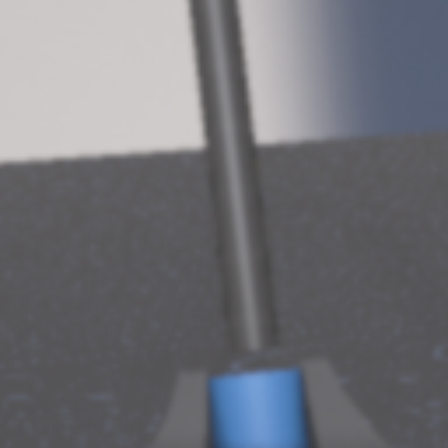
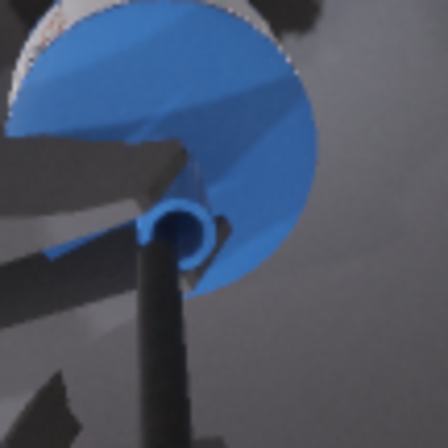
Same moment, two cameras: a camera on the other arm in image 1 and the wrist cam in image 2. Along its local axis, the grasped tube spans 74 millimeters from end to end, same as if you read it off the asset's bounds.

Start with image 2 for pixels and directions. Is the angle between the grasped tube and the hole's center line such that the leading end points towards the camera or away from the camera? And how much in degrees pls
Towards, 0.2°
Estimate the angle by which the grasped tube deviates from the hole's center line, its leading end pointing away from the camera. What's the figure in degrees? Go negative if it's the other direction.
-0.2
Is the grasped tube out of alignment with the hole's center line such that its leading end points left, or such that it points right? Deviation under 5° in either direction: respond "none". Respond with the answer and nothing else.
none
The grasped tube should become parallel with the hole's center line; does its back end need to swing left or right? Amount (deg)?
Right, 2.8°
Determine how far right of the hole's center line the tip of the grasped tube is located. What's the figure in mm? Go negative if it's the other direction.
-3.6
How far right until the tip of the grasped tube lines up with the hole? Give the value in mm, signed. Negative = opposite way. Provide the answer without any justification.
3.6
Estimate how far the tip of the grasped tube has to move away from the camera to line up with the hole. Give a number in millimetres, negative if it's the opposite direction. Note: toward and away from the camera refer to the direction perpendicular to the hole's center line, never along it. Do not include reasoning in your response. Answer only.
-1.7
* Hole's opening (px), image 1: (254, 374)
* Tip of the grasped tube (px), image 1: (254, 349)
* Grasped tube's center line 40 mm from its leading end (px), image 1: (217, 34)
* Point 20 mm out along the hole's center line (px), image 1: (238, 220)
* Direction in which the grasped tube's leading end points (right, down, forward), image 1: [0.12, 0.99, -0.06]
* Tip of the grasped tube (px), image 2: (158, 257)
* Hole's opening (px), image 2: (177, 235)
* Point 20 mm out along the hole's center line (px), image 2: (189, 292)
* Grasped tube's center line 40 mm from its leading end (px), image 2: (163, 393)
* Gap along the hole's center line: 3.0 mm
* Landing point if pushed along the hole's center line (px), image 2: (156, 249)
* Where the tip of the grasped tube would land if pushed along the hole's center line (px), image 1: (256, 373)
